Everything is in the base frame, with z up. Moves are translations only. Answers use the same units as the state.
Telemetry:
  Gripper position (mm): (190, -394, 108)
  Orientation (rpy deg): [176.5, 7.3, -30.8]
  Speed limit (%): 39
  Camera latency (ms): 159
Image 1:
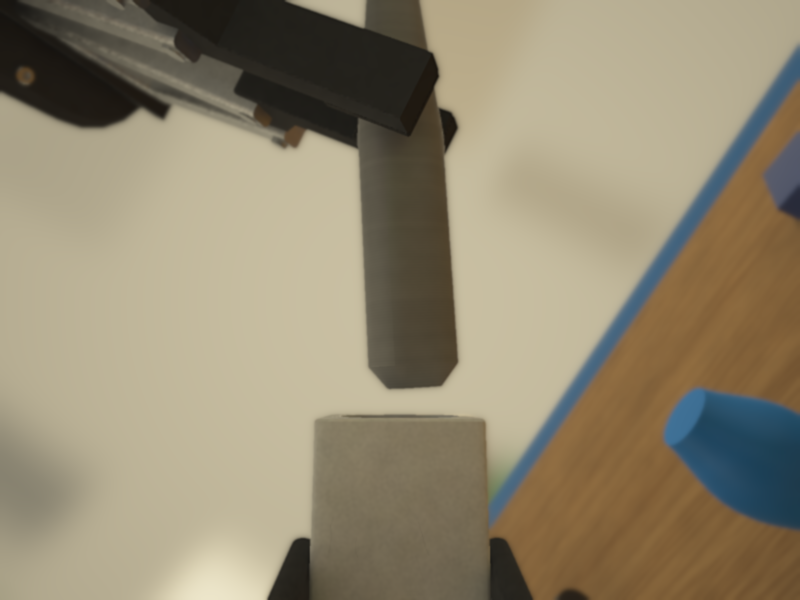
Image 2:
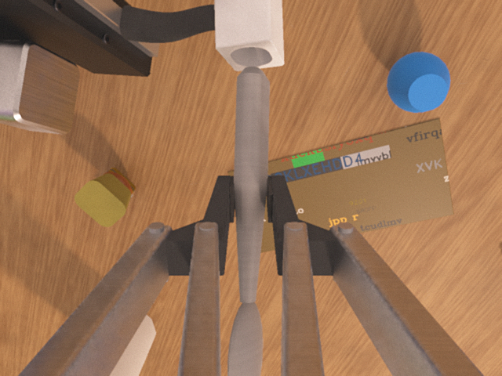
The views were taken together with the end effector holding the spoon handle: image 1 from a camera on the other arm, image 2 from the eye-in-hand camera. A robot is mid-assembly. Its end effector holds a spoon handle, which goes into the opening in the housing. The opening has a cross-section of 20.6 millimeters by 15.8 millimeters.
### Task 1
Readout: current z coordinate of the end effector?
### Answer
108 mm
